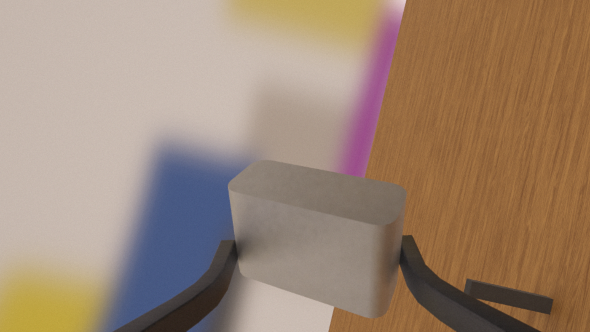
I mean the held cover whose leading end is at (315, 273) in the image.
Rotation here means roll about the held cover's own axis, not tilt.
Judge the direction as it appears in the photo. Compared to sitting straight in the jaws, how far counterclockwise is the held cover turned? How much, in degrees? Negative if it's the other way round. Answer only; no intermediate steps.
-23

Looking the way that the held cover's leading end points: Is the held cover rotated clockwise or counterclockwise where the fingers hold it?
Clockwise

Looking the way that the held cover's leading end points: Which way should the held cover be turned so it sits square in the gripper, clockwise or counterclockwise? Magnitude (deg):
Counterclockwise, 23°

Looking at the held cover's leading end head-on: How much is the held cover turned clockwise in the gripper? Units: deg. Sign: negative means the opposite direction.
-23
